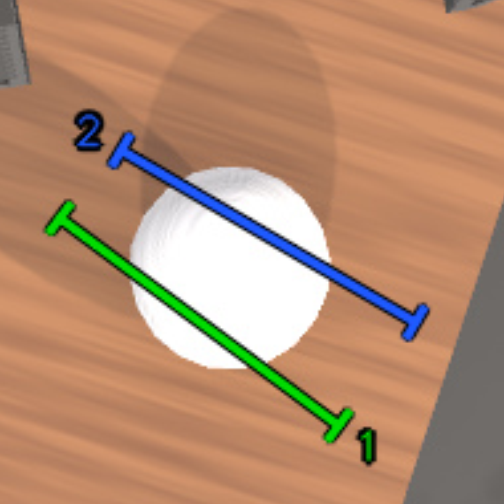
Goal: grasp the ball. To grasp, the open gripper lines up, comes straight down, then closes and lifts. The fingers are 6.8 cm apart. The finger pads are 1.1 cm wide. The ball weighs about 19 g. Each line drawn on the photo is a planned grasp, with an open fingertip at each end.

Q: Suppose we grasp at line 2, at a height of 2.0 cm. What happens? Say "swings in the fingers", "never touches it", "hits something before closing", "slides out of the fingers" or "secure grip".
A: secure grip
